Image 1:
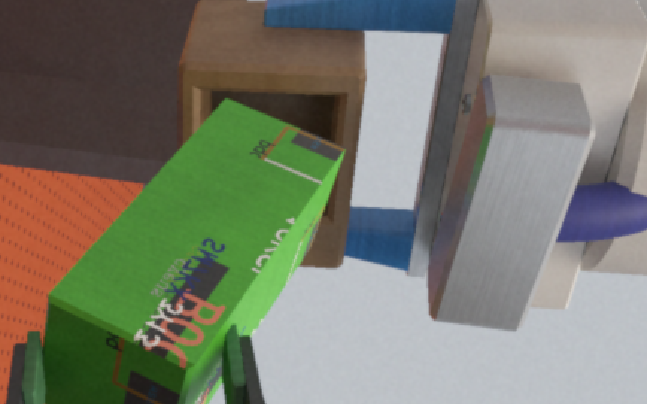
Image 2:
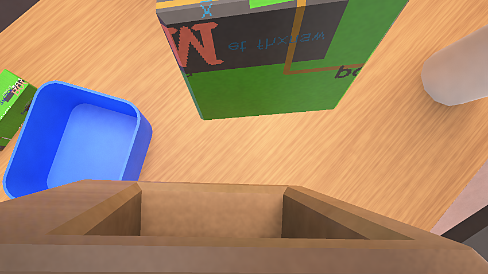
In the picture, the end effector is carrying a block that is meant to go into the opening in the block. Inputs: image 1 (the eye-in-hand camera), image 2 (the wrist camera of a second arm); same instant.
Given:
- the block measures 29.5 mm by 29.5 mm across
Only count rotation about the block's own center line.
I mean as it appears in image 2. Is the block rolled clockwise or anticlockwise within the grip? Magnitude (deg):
anticlockwise, 11°
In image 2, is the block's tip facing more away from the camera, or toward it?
toward
